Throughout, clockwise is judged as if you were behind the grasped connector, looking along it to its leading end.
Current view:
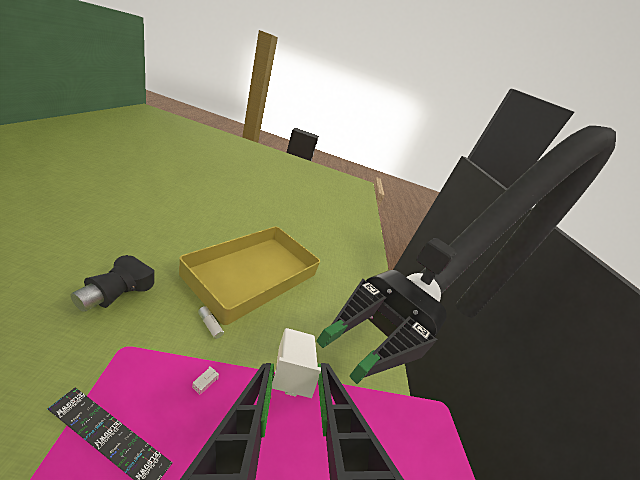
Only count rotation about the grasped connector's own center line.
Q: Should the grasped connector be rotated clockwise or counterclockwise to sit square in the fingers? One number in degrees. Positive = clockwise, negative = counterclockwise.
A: -16

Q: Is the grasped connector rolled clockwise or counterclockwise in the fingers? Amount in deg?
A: Clockwise, 16 degrees
